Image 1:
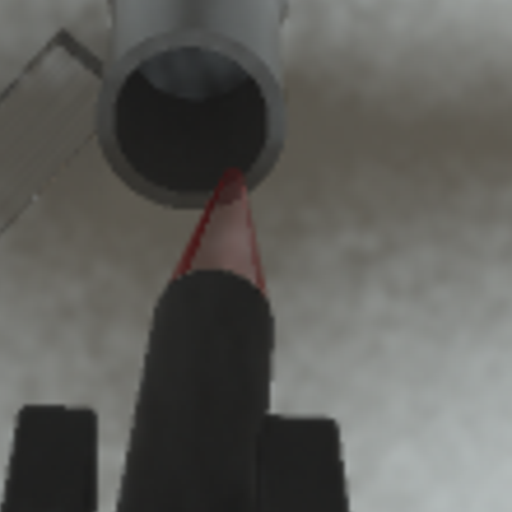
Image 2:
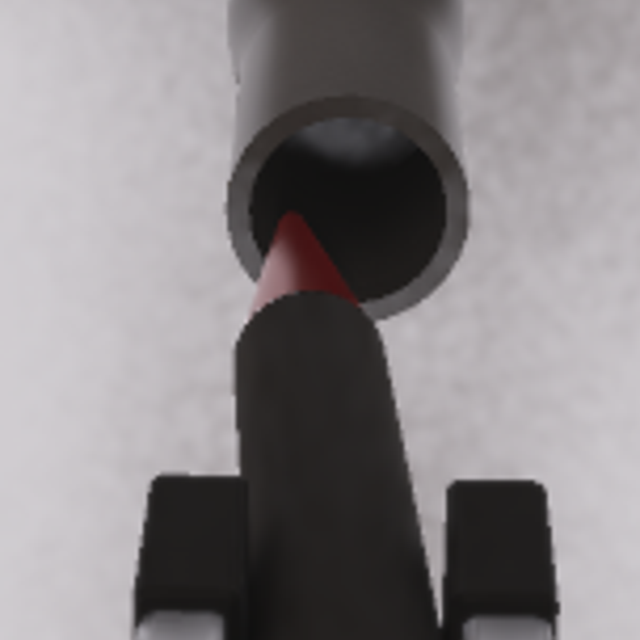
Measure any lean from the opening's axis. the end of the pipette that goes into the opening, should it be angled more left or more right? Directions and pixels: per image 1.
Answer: left
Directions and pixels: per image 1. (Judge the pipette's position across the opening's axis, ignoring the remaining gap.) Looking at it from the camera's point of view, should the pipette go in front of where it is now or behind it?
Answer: front
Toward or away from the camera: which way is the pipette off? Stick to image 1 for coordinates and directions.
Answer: Away from the camera
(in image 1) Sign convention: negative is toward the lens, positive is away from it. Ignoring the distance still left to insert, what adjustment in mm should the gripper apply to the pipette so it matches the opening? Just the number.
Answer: -2.9
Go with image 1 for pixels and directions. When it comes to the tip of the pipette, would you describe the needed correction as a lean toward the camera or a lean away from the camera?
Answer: Away
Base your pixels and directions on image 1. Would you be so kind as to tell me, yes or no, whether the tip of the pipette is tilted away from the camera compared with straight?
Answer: No
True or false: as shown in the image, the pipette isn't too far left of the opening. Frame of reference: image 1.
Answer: True
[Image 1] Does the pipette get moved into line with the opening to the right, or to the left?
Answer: left
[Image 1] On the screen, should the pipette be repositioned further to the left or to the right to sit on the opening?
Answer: It should be repositioned further to the left.
